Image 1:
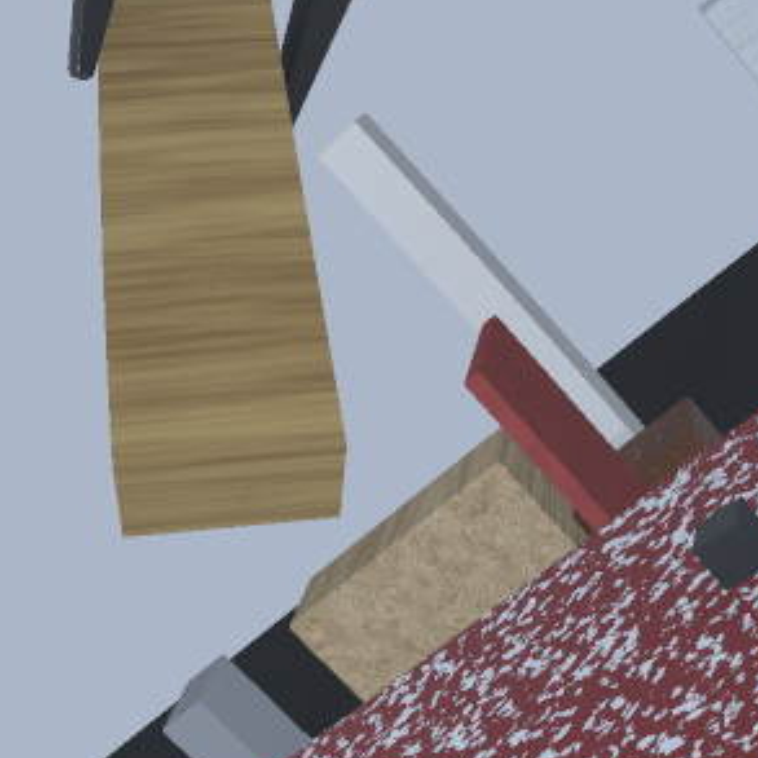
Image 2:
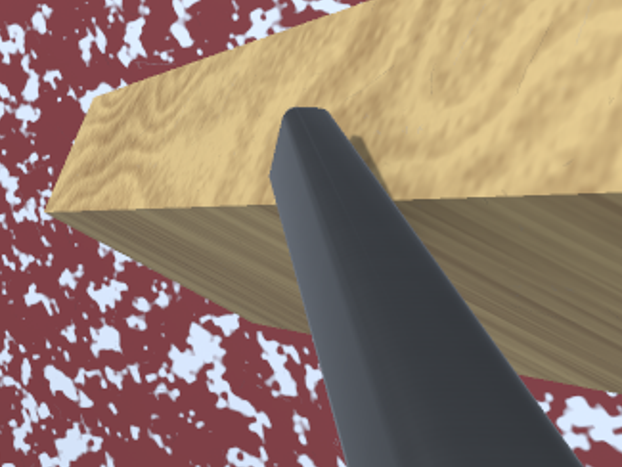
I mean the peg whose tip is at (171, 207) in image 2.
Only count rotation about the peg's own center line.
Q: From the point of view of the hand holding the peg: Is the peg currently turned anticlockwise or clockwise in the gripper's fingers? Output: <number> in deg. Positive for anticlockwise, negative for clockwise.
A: -27
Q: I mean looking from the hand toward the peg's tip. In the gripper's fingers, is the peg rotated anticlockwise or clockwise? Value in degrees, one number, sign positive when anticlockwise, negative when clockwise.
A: -27
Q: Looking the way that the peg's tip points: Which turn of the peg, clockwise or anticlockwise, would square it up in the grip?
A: anticlockwise
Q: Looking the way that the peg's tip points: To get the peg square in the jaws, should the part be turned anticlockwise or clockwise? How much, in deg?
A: anticlockwise, 27 degrees
